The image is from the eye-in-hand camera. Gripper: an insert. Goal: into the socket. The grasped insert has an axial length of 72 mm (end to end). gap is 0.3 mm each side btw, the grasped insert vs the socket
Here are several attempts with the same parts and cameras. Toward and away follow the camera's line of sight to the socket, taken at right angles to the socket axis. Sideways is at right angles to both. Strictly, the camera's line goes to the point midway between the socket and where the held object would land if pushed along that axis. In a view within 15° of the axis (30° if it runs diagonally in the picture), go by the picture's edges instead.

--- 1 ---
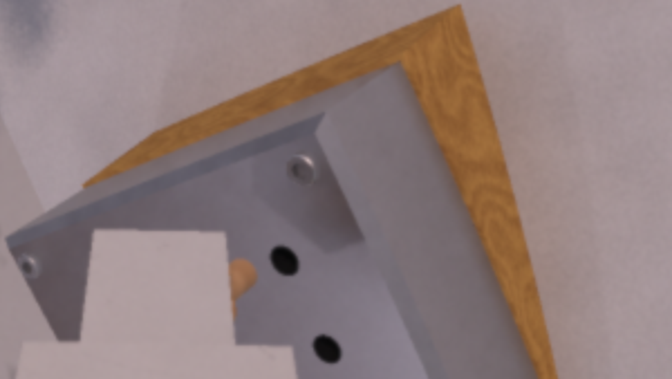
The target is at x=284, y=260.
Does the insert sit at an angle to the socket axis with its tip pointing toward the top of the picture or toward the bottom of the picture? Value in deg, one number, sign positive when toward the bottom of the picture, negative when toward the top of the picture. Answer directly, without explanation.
0
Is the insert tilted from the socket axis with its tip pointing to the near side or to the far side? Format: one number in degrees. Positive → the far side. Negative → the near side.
0
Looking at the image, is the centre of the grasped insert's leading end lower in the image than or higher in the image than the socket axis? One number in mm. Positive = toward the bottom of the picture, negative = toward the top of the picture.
-2
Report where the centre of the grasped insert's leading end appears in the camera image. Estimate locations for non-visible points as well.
x=244, y=272
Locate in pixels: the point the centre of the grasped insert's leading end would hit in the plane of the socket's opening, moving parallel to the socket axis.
x=286, y=237

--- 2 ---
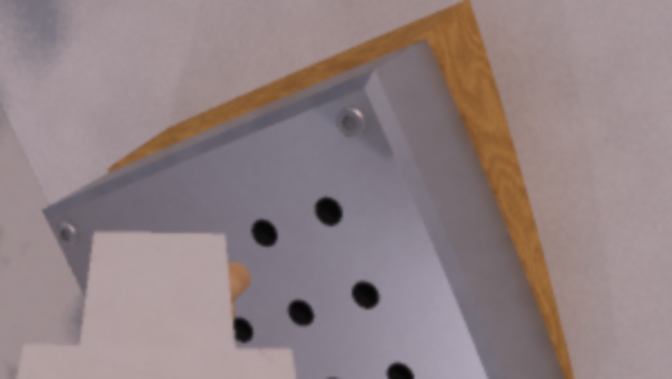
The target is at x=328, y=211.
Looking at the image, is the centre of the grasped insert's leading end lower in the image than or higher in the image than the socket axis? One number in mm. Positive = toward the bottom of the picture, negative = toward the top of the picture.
-1
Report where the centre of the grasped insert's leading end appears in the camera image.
x=237, y=276
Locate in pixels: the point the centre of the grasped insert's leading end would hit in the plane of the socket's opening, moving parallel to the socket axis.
x=328, y=204

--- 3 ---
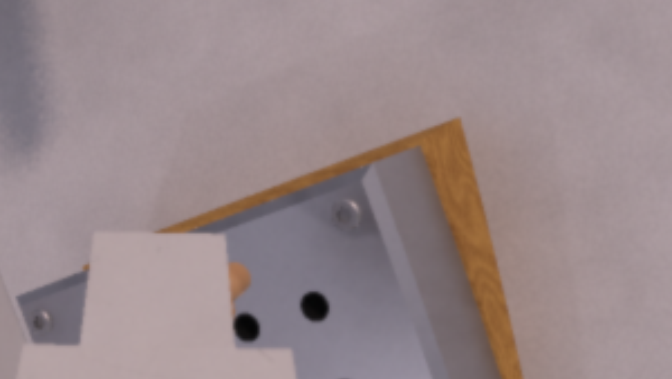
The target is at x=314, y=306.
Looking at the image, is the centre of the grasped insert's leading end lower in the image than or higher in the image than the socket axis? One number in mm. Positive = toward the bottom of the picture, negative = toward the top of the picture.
-9
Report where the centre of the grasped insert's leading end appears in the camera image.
x=237, y=276
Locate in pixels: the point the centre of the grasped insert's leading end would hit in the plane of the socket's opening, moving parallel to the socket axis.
x=306, y=243

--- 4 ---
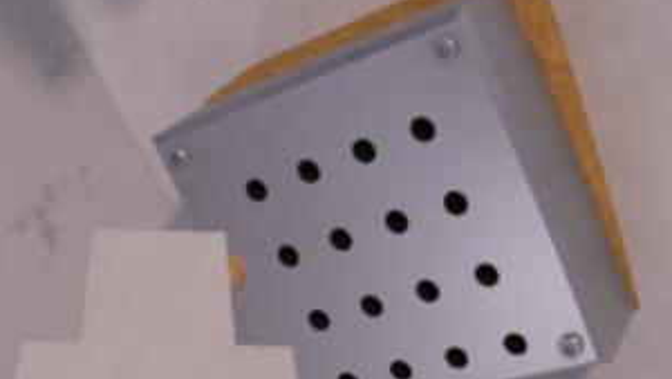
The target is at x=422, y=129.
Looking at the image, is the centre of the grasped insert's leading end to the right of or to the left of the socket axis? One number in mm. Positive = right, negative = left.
-4
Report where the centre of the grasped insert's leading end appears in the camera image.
x=235, y=268
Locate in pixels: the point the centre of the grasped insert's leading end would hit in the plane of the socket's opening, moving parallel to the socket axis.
x=400, y=126
